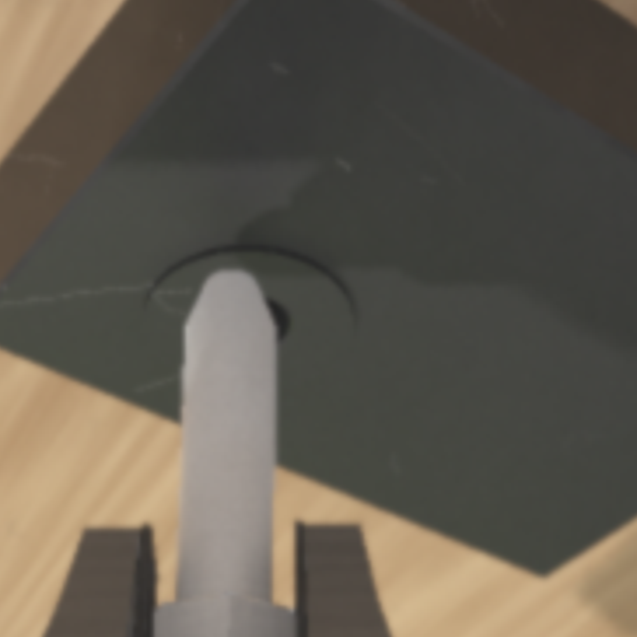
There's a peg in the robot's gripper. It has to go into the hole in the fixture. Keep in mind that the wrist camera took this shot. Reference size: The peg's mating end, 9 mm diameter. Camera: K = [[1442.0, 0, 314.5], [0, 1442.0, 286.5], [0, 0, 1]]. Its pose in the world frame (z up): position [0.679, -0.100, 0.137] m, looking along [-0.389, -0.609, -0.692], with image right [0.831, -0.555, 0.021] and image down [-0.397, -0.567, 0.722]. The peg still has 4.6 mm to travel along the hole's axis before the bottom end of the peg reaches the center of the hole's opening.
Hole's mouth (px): (248, 326)
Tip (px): (231, 284)
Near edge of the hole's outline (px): (249, 298)
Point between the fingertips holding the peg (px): (224, 547)
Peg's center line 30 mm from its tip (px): (225, 556)
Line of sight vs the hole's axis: 48°
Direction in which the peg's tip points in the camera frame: [-0.01, -0.84, 0.55]
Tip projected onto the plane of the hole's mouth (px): (232, 253)
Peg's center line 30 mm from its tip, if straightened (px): (225, 526)
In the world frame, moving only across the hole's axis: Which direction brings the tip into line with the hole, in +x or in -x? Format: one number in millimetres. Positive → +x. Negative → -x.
-5.3
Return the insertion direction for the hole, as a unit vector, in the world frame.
[0.00, 0.00, -1.00]
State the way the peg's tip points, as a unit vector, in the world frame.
[0.11, 0.15, -0.98]
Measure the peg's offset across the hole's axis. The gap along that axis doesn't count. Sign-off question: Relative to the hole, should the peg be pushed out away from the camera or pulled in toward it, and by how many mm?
Out away from the camera, 11.5 mm
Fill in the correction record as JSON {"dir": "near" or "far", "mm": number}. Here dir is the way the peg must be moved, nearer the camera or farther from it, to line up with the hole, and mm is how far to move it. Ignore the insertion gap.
{"dir": "far", "mm": 11.5}
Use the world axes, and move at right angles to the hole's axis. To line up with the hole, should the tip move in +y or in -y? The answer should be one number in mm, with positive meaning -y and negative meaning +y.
+10.4
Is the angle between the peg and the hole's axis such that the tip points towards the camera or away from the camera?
Towards
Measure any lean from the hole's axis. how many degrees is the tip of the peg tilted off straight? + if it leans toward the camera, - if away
+11°
